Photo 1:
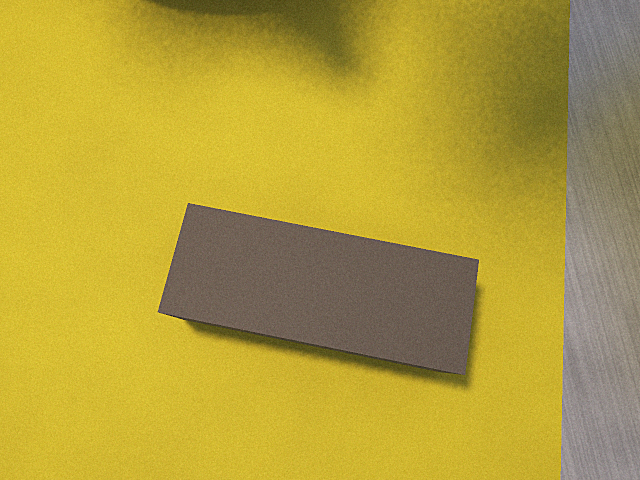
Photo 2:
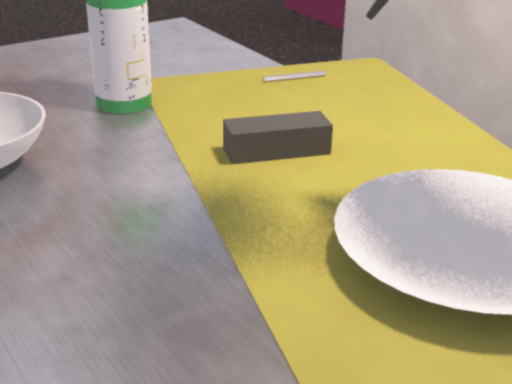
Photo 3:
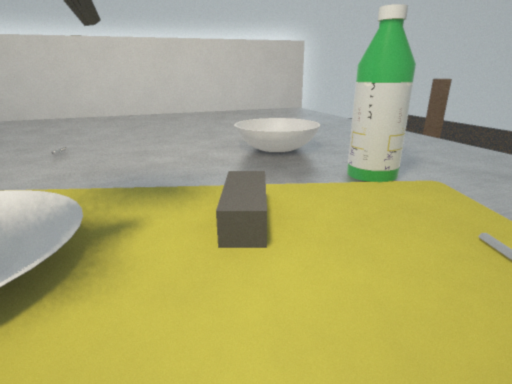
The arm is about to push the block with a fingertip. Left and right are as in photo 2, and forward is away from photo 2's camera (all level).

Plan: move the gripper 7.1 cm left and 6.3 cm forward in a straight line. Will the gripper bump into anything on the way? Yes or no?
No
